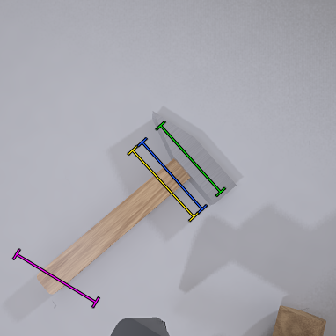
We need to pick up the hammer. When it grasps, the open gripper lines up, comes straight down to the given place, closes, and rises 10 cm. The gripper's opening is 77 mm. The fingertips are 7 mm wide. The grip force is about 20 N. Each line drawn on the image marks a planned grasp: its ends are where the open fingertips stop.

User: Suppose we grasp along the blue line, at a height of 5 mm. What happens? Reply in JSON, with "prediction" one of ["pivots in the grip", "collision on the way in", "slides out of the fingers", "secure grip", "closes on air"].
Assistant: {"prediction": "secure grip"}
